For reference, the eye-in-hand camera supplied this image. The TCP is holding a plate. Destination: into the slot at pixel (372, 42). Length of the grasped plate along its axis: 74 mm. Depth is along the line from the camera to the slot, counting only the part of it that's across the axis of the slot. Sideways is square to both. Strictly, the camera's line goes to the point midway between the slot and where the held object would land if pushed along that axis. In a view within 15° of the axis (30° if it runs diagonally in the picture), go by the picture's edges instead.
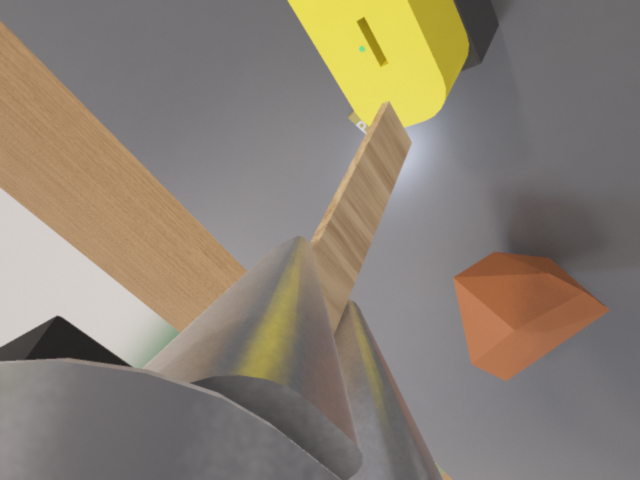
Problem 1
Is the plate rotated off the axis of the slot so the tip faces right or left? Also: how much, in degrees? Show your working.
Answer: Tip at (397, 123)
50 mm back along its center line: (339, 249)
If it were straight, that would be at (326, 241)
The difference has a component of 14.9 px right
At about 4.17 px/mm, that's 14.9 / 4.17 = 3.6 mm
Its back end leans asin(3.6 / 50) = 4° that way, so its tip points left
So: left, 4°
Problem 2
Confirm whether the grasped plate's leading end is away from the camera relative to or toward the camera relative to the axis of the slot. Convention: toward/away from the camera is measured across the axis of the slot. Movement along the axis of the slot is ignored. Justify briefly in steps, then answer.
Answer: Tip at (397, 123), slot at (372, 42)
Gap along the axis ≈ 22.1 mm
Pushed straight in, it lands at (419, 86)
Its miss has a component of 6.0 px away from the camera
Scale that way ≈ 2.83 px/mm
Offset = 6.0 / 2.83 = 2.1 mm
So: away
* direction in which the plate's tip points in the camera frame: [0.38, -0.76, 0.53]
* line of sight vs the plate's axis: 39°
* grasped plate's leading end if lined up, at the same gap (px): (345, 76)
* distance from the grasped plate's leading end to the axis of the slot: 20.8 mm
